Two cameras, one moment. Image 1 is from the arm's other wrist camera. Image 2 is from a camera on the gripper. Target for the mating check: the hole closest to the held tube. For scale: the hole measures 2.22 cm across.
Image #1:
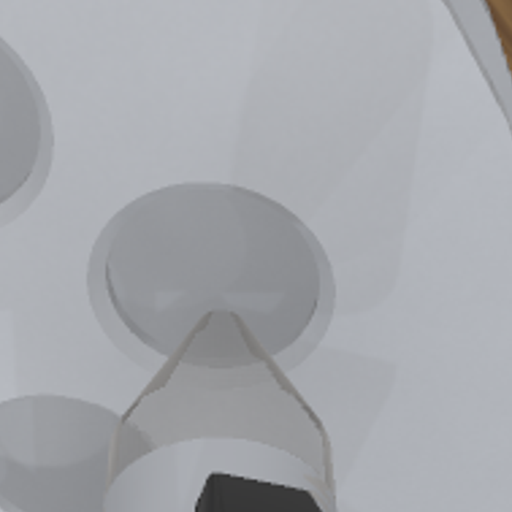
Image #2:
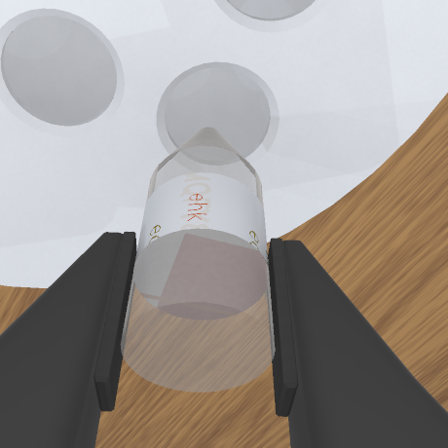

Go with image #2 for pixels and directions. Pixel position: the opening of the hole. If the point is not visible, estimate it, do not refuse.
[218, 122]

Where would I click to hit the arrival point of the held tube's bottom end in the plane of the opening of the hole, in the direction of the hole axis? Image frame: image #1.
[223, 312]

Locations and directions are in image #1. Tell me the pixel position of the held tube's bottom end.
[221, 329]

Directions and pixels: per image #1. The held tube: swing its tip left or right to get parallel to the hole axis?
right

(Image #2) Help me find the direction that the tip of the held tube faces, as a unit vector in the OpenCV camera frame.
[0.00, -0.66, 0.75]

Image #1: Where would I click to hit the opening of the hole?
[210, 292]

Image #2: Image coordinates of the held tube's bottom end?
[208, 137]

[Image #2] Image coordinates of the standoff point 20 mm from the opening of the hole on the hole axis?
[222, 170]

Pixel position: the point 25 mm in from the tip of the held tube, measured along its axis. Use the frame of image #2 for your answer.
[204, 218]

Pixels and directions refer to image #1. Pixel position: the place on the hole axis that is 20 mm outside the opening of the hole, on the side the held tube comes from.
[185, 416]

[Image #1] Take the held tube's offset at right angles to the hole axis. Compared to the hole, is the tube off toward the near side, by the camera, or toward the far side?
Toward the far side, 2.3 mm.

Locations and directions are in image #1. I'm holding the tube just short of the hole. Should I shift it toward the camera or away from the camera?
I should shift it toward the camera.

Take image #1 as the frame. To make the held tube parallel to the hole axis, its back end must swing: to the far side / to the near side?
near side

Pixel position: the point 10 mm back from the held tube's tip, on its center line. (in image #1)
[220, 396]

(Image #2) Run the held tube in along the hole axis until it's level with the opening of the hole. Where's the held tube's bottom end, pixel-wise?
[208, 131]
